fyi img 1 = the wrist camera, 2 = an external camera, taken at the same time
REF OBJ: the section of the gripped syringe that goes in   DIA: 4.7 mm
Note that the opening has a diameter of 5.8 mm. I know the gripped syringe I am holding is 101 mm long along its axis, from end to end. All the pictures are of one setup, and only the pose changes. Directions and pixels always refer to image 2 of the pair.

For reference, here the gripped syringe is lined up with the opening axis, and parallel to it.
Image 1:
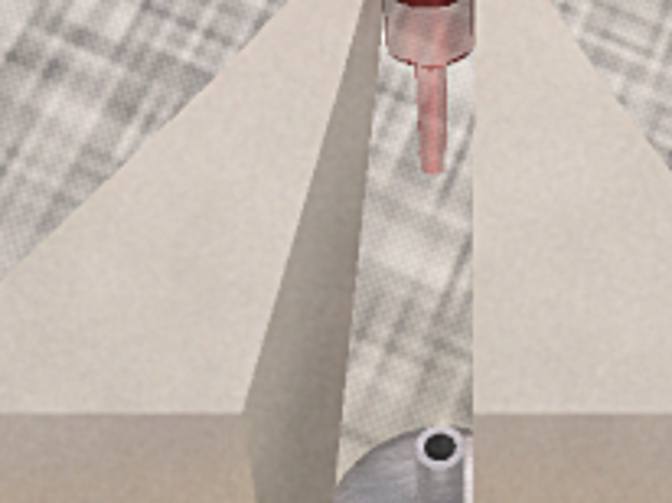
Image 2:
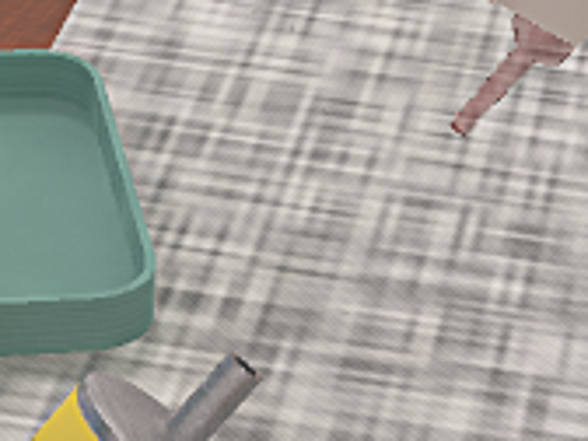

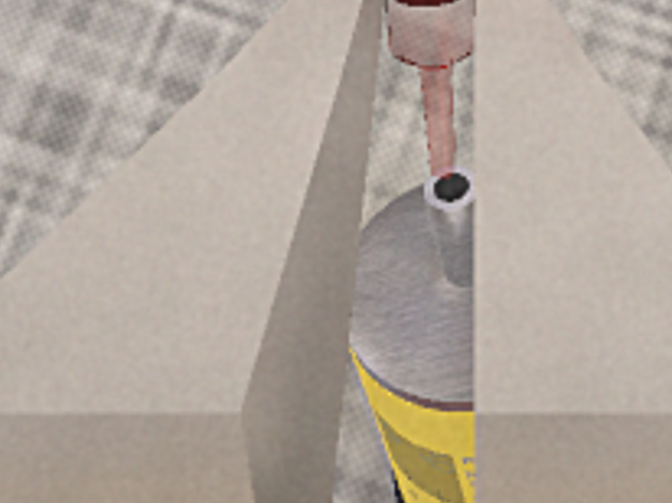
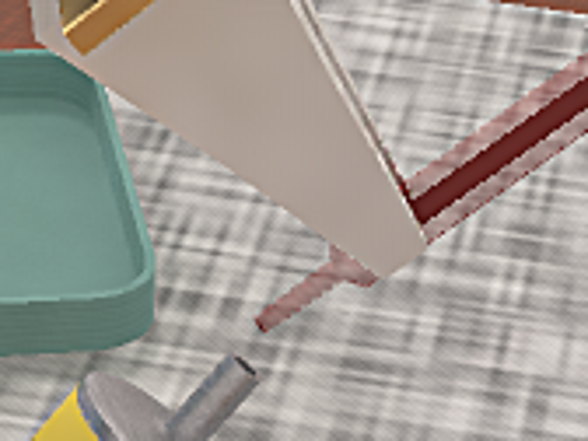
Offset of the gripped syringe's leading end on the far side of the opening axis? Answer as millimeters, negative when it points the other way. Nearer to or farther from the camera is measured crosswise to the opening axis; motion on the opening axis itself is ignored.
-2
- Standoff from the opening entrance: 9 mm

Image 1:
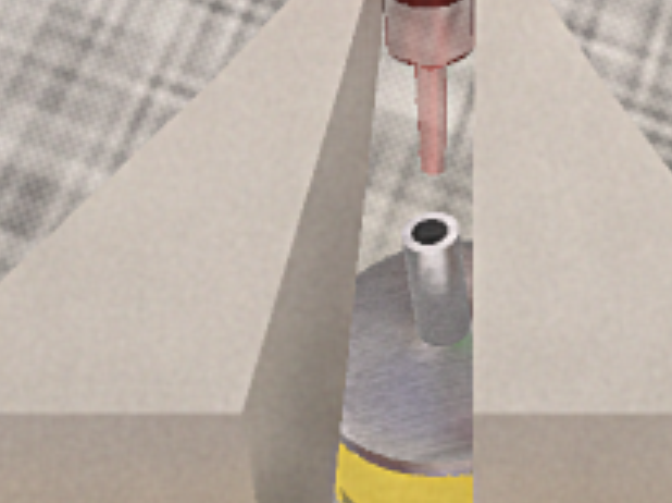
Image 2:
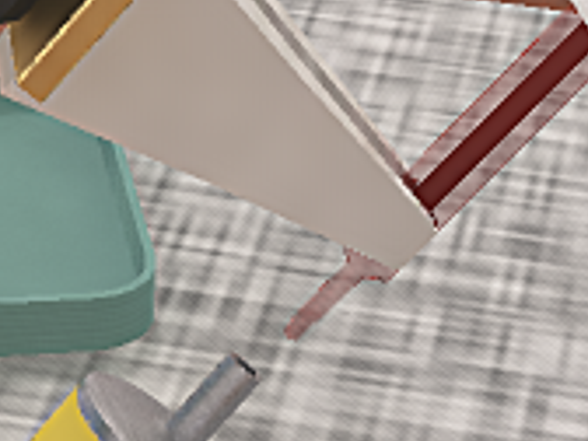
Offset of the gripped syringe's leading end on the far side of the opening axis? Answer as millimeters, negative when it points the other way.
-1
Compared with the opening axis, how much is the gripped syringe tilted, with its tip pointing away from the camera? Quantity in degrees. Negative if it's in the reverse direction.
+5
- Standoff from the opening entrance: 11 mm
